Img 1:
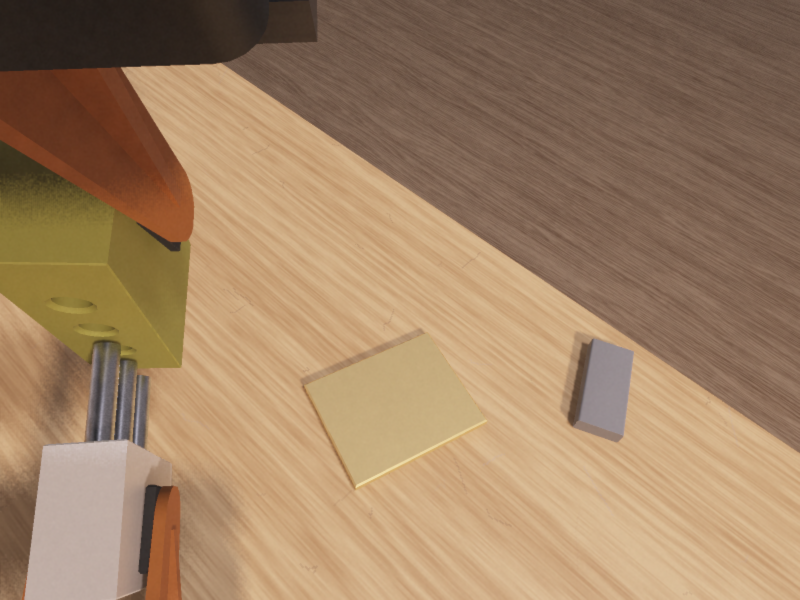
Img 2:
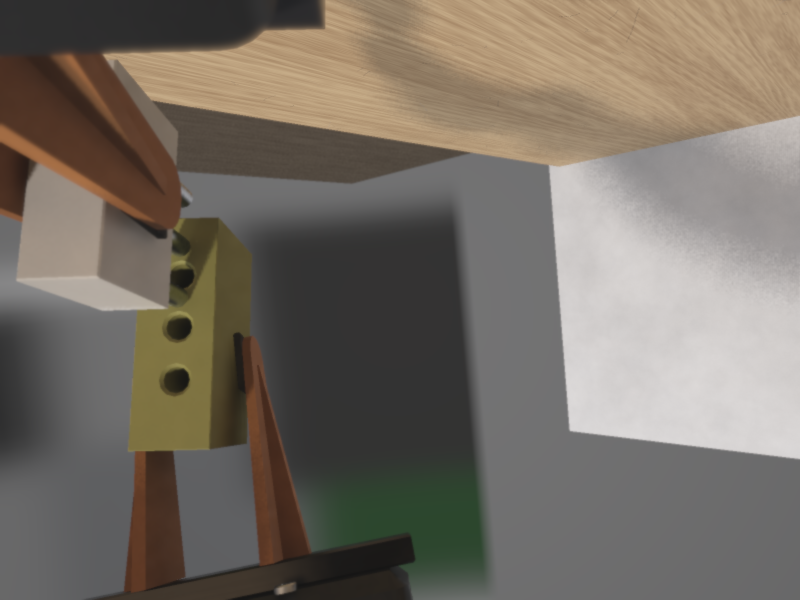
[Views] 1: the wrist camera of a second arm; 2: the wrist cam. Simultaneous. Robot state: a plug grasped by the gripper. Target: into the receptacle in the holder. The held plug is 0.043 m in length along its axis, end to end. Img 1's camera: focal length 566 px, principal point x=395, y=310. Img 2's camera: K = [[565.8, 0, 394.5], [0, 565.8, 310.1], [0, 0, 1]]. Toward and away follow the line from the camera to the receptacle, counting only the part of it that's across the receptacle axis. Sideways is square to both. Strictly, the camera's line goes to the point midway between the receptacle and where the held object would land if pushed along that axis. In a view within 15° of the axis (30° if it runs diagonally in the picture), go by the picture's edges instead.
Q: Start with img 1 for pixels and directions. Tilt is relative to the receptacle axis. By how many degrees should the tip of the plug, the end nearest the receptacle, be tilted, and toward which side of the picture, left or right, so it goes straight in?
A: 1.8° to the right

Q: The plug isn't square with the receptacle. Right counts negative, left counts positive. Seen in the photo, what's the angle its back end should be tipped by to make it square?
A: 1.8°

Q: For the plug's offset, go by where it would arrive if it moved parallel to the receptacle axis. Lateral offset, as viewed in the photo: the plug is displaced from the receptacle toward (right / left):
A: Right

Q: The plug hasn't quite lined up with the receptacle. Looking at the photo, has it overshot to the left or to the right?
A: It has overshot to the right.

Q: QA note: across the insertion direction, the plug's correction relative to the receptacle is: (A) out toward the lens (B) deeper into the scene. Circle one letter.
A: A

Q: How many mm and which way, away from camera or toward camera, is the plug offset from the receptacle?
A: 17.8 mm away from the camera.
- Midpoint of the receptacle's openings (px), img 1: x=96, y=330
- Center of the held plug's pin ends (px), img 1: x=125, y=363
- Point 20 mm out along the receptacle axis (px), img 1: x=81, y=444
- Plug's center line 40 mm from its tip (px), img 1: x=109, y=573
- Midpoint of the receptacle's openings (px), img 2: x=178, y=326
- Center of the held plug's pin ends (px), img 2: x=180, y=247
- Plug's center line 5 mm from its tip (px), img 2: x=171, y=240
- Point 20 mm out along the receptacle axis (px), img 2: x=138, y=310
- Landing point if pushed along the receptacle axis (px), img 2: x=181, y=248
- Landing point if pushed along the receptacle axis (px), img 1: x=125, y=359

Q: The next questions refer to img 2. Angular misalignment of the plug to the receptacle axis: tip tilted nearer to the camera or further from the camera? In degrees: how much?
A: Nearer, 1.5°

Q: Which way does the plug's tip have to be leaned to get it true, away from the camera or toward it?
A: Away

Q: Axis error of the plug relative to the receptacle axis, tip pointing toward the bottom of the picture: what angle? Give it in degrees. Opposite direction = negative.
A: -1.0

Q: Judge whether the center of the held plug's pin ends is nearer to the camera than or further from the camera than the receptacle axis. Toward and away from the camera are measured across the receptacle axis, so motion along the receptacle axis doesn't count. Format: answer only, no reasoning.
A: Further

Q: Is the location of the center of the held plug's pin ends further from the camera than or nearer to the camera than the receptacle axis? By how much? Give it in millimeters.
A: Further, 9.9 mm
